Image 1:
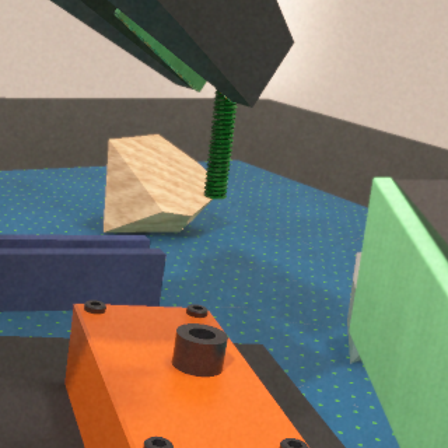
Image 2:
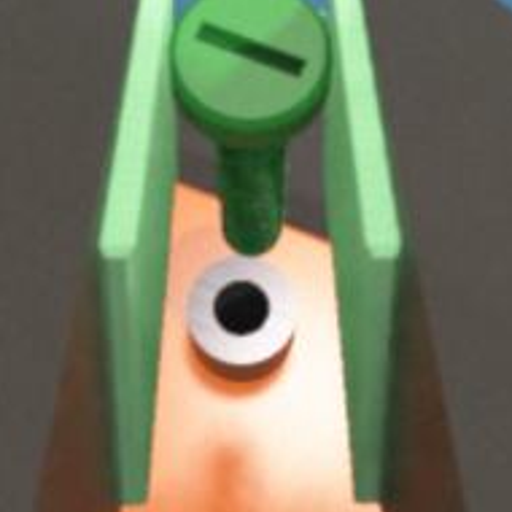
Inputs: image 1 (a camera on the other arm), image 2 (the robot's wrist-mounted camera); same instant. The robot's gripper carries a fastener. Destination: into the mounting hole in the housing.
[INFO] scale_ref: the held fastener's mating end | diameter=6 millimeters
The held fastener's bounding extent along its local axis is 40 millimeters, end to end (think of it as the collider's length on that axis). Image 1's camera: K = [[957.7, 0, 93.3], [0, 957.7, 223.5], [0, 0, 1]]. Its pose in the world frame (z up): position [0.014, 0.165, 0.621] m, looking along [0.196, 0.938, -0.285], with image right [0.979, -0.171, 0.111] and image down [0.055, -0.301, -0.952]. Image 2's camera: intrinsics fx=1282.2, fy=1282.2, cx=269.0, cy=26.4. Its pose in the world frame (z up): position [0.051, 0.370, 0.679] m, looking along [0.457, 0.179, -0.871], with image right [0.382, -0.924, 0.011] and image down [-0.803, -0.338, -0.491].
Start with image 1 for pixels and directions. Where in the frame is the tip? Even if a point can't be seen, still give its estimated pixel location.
(214, 196)
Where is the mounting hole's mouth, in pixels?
(202, 333)
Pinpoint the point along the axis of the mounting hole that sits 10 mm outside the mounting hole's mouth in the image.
(207, 298)
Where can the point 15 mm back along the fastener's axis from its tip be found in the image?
(221, 138)
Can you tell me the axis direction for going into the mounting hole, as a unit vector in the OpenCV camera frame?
[-0.11, 0.95, 0.29]
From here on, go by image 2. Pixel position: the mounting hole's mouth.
(241, 307)
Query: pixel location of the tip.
(251, 228)
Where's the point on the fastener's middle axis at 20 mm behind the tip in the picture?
(251, 154)
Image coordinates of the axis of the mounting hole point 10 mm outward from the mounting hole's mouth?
(241, 282)
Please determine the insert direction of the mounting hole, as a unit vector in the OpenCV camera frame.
[-0.01, 0.49, 0.87]
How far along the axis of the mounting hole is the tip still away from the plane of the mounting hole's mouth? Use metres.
0.0385 m
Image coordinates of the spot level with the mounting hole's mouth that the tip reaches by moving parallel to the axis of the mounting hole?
(252, 340)
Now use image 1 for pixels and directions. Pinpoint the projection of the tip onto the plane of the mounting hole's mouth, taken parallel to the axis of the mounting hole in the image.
(193, 337)
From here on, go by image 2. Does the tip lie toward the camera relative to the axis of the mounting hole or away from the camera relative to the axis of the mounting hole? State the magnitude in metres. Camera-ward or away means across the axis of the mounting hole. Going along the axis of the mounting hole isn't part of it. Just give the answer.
0.0041 m toward
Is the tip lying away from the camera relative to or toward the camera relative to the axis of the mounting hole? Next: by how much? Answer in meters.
0.0041 m toward
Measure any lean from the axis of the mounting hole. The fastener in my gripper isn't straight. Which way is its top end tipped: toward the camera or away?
Toward the camera.
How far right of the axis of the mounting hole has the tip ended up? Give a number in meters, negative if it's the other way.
0.0012
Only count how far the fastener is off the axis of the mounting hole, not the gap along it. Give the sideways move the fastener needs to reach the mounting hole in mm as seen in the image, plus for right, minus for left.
-1.2 mm
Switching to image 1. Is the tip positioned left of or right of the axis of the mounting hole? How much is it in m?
0.0021 m left
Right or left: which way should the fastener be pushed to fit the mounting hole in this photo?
It should be pushed to the right.
